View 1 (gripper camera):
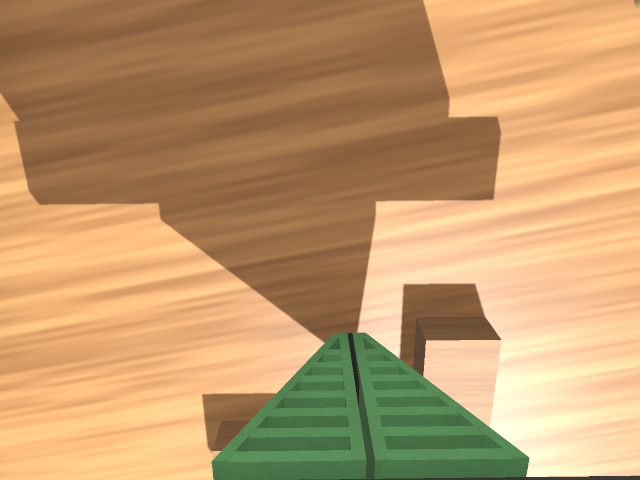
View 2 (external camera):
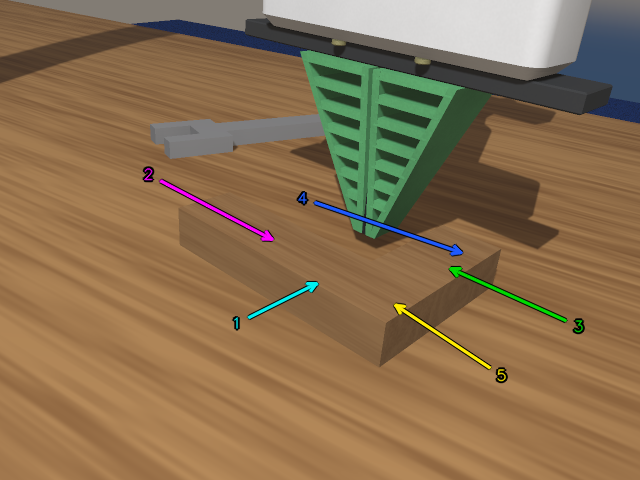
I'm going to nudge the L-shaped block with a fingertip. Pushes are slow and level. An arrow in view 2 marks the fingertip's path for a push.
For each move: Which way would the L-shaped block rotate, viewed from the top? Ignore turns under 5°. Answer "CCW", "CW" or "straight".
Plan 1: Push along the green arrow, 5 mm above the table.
CCW
